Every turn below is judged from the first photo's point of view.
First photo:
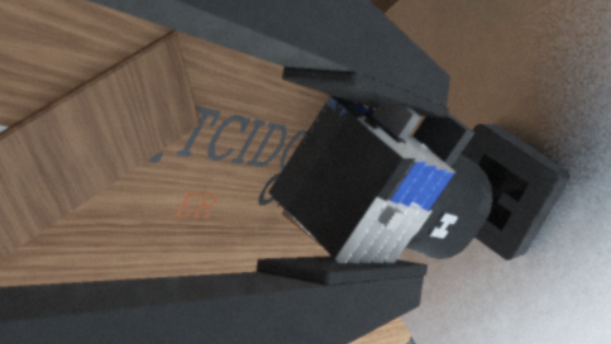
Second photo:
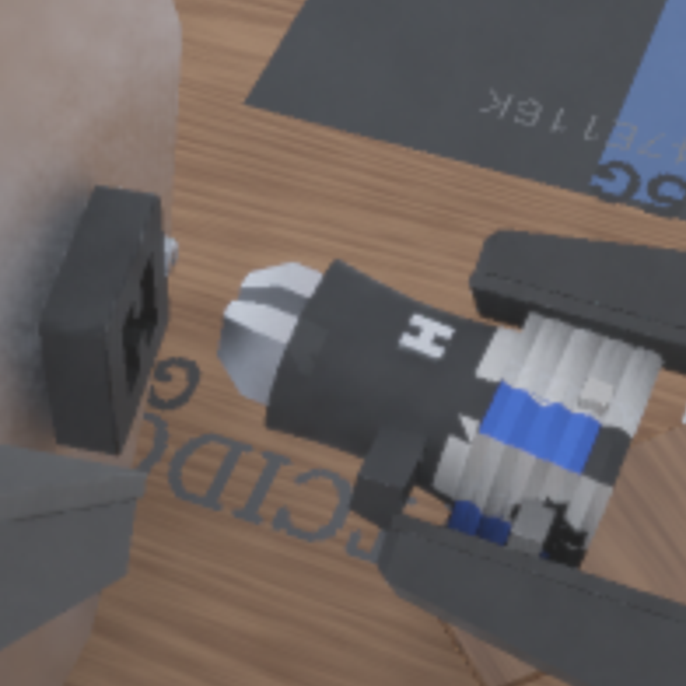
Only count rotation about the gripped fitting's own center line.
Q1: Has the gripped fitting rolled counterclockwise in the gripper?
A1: No

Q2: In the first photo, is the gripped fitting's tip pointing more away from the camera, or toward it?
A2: Away

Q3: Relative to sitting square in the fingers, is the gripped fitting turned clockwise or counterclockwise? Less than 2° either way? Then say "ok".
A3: Clockwise
